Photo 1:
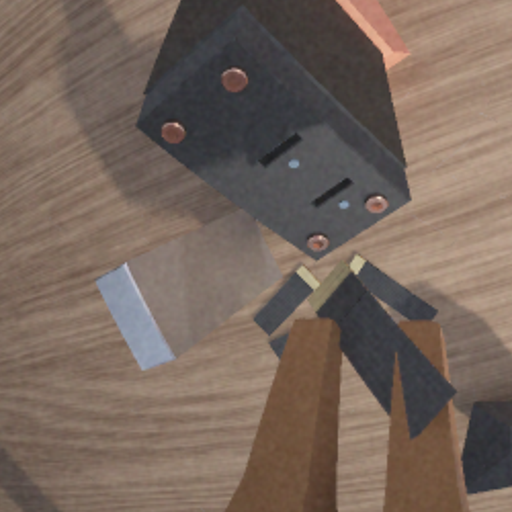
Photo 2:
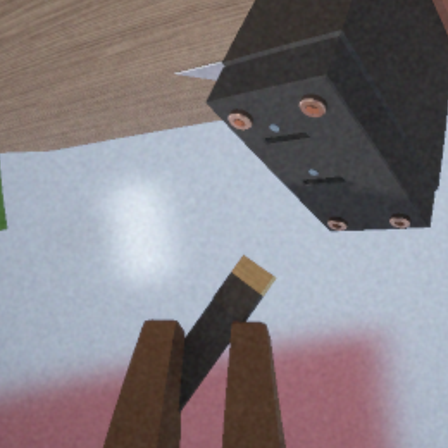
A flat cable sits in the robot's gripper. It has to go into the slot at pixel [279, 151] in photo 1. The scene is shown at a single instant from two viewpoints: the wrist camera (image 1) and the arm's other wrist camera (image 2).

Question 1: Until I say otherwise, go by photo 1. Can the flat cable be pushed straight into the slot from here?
No. Tilt the flat cable's tail end 18 degrees to the left and 18 degrees away from the viewer, pivoting on its tip. Move the flat cable 7.5 mm to the left and 7.6 mm toward the viewer. Then slide it straight in.
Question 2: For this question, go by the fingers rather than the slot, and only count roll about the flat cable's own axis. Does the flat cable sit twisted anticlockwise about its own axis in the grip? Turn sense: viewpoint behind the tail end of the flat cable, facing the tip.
Yes
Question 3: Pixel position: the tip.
(326, 280)
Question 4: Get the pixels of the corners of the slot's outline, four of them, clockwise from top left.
(258, 162), (295, 133), (302, 139), (264, 167)
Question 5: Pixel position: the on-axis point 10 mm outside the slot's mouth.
(279, 187)
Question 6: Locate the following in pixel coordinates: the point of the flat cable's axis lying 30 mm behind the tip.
(413, 393)
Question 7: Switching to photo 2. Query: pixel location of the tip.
(259, 265)
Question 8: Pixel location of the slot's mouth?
(322, 181)
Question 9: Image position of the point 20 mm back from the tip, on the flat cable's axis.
(196, 353)
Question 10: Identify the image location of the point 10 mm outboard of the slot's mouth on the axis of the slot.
(311, 221)
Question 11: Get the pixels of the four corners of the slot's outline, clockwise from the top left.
(301, 180), (341, 177), (344, 181), (305, 185)
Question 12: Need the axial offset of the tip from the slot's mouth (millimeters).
25.3 mm
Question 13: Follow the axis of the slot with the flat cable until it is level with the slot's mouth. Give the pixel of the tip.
(295, 152)
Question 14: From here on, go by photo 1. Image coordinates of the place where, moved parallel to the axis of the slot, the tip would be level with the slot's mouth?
(318, 180)
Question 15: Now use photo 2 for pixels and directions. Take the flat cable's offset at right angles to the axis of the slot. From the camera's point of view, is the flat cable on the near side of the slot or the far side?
The near side.
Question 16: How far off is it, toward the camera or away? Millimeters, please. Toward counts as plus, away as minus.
+8.0 mm
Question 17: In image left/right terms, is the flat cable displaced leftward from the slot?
Yes
